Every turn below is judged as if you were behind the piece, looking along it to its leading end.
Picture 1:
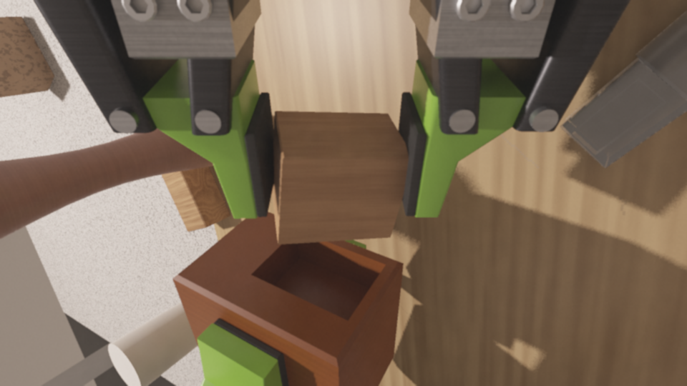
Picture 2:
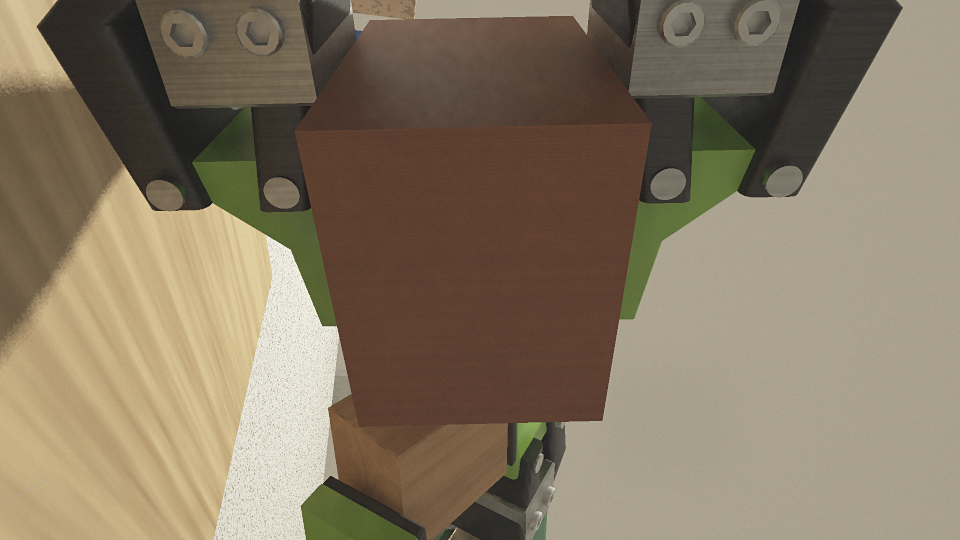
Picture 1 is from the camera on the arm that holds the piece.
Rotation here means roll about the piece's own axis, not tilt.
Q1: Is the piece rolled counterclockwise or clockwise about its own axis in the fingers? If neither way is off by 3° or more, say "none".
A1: counterclockwise
